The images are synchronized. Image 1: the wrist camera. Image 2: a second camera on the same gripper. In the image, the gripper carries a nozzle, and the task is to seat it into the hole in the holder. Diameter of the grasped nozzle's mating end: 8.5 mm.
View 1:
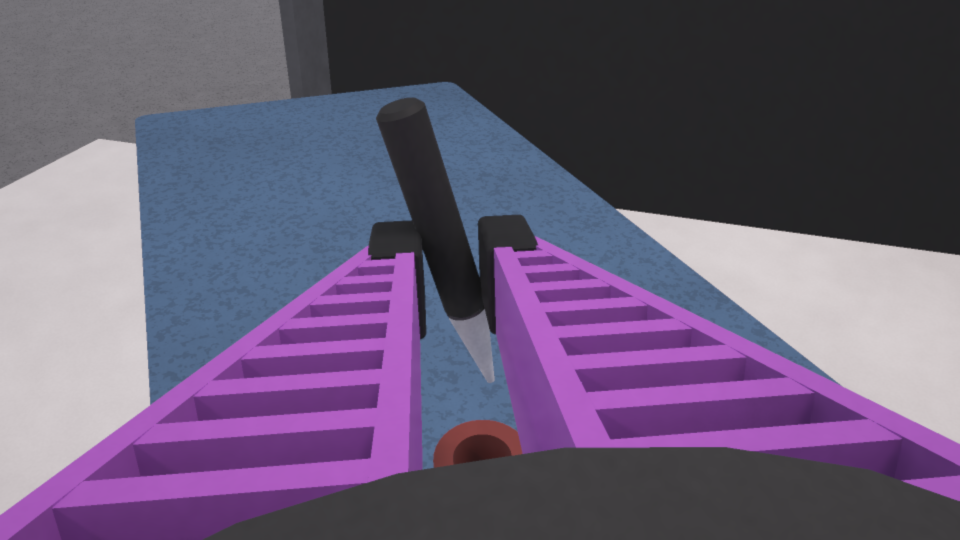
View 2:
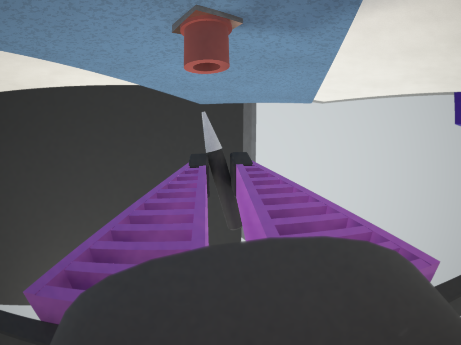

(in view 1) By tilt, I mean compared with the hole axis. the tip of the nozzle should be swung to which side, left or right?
left
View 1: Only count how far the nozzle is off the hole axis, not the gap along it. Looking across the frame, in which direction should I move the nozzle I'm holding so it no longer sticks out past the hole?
To the left.
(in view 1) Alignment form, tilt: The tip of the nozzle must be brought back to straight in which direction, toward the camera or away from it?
The tip must be brought back 4° away from the camera.
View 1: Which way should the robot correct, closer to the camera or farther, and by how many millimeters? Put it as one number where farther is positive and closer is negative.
-2.6 mm
